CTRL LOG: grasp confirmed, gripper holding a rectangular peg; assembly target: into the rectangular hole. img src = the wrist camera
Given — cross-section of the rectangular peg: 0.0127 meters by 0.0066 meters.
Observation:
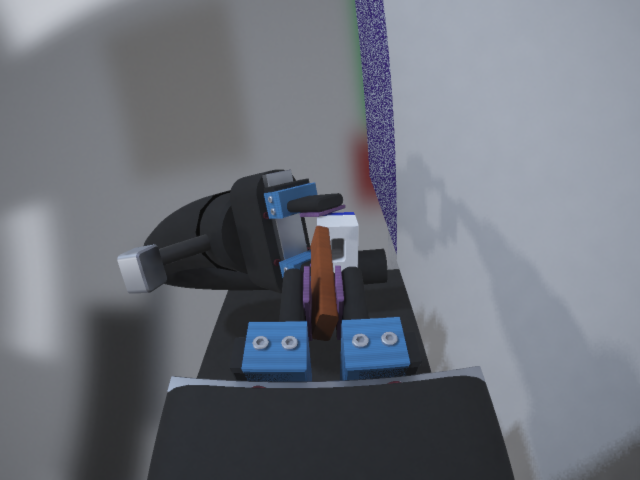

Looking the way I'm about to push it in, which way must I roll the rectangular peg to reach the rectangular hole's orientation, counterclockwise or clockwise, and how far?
Counterclockwise, 16°.
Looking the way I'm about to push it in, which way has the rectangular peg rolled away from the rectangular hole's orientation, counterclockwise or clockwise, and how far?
Clockwise, 16°.
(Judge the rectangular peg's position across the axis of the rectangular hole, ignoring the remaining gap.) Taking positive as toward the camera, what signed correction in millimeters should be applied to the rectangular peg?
-13 mm
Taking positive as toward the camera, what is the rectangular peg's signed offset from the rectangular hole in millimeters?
+13 mm
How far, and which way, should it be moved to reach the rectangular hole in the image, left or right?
9 mm right
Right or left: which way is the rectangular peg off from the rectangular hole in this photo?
It's off to the left.
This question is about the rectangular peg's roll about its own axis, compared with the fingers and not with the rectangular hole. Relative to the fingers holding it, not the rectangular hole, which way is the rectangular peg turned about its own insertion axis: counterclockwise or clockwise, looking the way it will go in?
Clockwise
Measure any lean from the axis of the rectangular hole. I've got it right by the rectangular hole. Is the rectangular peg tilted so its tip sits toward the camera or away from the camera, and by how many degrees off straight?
Tip toward the camera, 7°
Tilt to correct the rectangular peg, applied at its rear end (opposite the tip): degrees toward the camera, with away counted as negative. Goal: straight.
7°
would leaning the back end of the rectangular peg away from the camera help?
no
